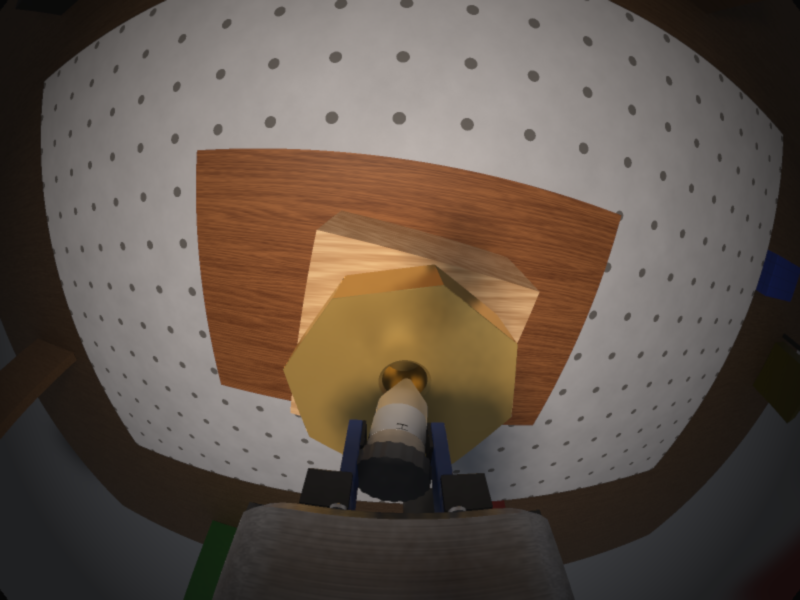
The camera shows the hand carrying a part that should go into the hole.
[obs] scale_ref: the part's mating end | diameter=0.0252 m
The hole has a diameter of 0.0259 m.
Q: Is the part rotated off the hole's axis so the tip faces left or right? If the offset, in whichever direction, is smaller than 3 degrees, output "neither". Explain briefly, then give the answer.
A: Tip at (406, 383)
50 mm back along its center line: (395, 448)
If it were straight, that would be at (409, 450)
The difference has a component of 13.2 px left
At about 2.33 px/mm, that's 13.2 / 2.33 = 5.7 mm
Its tail end leans asin(5.7 / 50) = 7° that way, so its tip points right
=> Right

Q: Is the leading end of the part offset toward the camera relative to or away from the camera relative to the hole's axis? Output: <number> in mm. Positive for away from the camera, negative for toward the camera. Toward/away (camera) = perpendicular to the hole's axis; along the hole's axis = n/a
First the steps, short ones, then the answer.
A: Tip at (406, 383), hole at (404, 382)
Gap along the axis ≈ 0.5 mm
Pushed straight in, it lands at (406, 382)
Its miss has a component of 0.3 px away from the camera
Scale that way ≈ 1.42 px/mm
Offset = 0.3 / 1.42 = 0.2 mm
=> +0.2

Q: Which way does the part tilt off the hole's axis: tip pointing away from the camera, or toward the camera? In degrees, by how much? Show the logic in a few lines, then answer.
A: If it were straight, the part would be seen about 36° from end-on
It's seen about 36° from end-on
Its tail end leans 36 - 36 = 0°
=> 0 degrees

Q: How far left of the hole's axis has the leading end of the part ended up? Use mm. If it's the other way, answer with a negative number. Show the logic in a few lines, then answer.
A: Tip at (406, 383), hole at (404, 382)
Gap along the axis ≈ 0.5 mm
Pushed straight in, it lands at (406, 382)
Its miss has a component of 1.8 px right
Scale that way ≈ 1.78 px/mm
Offset = 1.8 / 1.78 = 1.0 mm
=> -1.0

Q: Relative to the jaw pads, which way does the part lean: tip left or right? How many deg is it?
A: Right, 7 degrees
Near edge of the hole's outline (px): (404, 363)
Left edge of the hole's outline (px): (381, 382)
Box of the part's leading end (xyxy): [401, 378, 412, 387]
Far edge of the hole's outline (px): (405, 399)
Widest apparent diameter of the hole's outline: 46 px
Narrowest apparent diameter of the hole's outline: 36 px
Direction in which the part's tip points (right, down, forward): [0.11, -0.34, 0.93]
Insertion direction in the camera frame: [0.00, -0.36, 0.93]
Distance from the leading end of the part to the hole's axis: 1.0 mm
